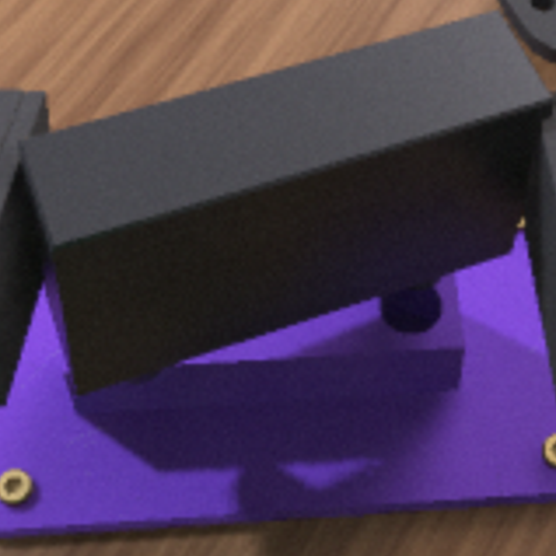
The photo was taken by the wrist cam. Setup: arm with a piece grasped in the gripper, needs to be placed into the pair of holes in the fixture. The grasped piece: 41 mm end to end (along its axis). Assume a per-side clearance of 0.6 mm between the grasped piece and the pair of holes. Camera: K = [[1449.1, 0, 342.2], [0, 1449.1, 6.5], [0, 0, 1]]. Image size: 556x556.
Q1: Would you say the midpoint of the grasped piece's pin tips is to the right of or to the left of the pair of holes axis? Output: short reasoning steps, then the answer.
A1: Leading end at (280, 313), pair of holes at (263, 314)
Gap along the axis ≈ 1.4 mm
Pushed straight in, it lands at (281, 318)
Its miss has a component of 17.2 px to the right
Scale that way ≈ 8.03 px/mm
Offset = 17.2 / 8.03 = 2.1 mm
Final answer: right
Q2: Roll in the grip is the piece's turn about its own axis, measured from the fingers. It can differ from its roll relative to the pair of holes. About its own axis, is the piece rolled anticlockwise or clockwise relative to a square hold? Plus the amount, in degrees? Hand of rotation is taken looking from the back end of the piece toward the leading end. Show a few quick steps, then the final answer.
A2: Across its leading end, its midline runs from (110, 369) to (439, 261)
Square in the fingers, that would run from (104, 308) to (455, 318)
So it's rolled about 22° anticlockwise
Final answer: anticlockwise, 22°
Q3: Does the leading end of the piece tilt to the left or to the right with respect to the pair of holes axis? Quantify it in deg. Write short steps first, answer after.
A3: Leading end at (280, 313)
30 mm back along its center line: (289, 177)
If it were straight, that would be at (272, 178)
The difference has a component of 16.8 px to the right
At about 9.26 px/mm, that's 16.8 / 9.26 = 1.8 mm
Its back end leans asin(1.8 / 30) = 3° that way, so its leading end points to the left
Final answer: left, 3°
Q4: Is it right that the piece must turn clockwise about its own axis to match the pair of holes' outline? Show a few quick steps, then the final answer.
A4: Across its leading end, its midline runs from (110, 369) to (439, 261)
Matched to the pair of holes, that would run from (103, 318) to (454, 308)
So it's rolled about 18° anticlockwise
Final answer: yes
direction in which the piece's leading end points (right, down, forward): [-0.06, 0.65, 0.76]
